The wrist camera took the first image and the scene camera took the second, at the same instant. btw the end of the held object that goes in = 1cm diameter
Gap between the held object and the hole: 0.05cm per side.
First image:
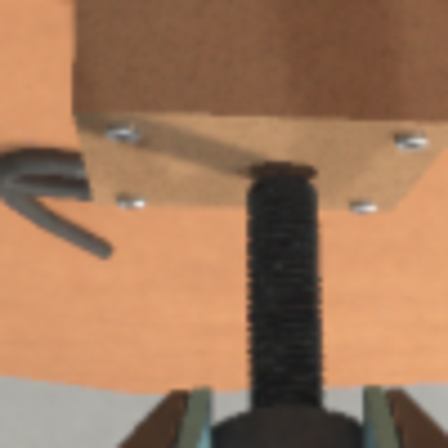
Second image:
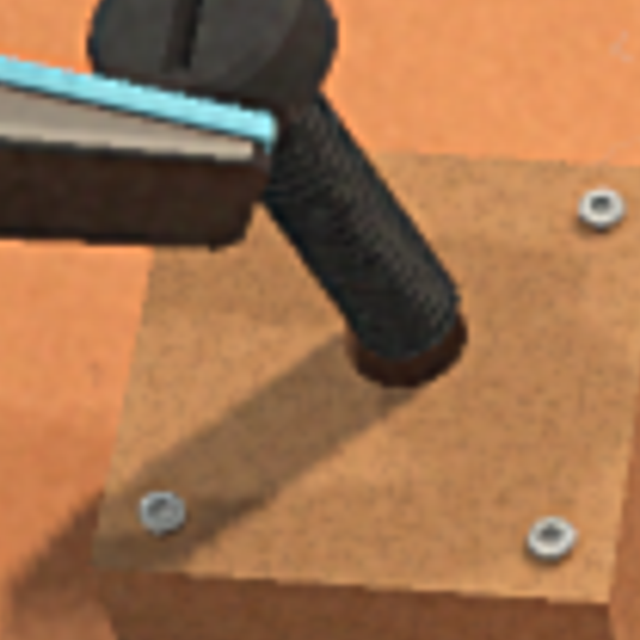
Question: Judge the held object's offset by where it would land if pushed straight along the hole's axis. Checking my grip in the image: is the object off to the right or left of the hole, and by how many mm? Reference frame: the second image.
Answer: Right, 0.9 mm
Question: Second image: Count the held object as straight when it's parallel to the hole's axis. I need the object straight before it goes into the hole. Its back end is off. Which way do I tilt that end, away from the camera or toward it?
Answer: Toward the camera.
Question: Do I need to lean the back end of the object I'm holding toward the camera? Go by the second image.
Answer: Yes.
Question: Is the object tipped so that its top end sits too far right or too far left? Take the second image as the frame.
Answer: left
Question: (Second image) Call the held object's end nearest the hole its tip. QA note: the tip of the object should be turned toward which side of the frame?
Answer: Left
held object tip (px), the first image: (282,191)
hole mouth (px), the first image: (278,172)
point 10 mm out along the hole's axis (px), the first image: (278,245)
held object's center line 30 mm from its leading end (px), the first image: (286,396)
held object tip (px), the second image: (410,315)
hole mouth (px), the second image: (405,336)
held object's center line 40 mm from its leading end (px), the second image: (201,22)
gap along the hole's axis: 2.3 mm
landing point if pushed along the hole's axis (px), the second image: (414,331)
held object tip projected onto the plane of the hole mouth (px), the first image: (282,174)
